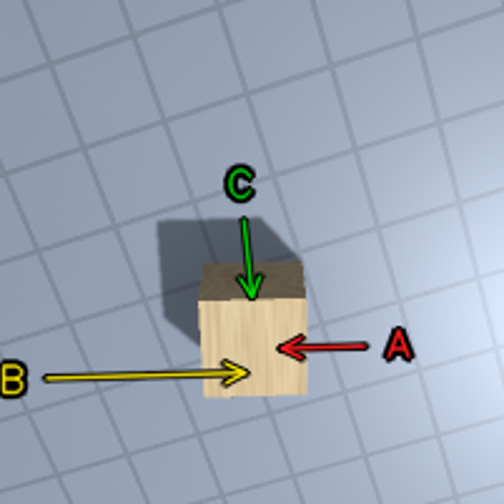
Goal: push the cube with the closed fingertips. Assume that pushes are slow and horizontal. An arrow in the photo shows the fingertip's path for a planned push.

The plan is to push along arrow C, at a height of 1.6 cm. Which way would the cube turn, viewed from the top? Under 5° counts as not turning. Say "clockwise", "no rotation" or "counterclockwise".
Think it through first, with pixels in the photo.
The push goes from (243, 219) to (252, 297).
In the photo, it goes mostly down.
The center of mass is at (254, 327).
The push's line passes through the center of mass.
Pushing down, through the center of mass, slides it with almost no turn.
Answer: no rotation
